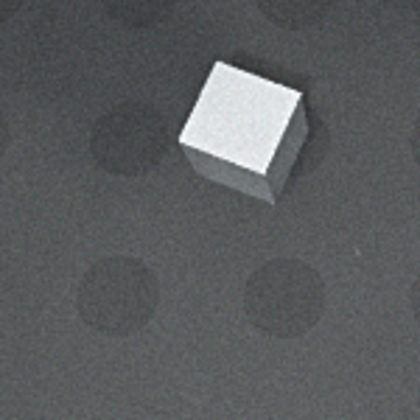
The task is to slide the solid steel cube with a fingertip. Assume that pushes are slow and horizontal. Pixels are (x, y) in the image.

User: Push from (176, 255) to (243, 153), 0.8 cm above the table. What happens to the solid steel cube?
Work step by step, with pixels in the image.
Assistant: In the image, it goes mostly up.
The center of mass is at (246, 135). Projected to the push's height, it's at (249, 143).
The push's line passes through the center of mass.
Pushing up, through the center of mass, slides it with almost no turn.
Answer: It slides along with almost no turn.
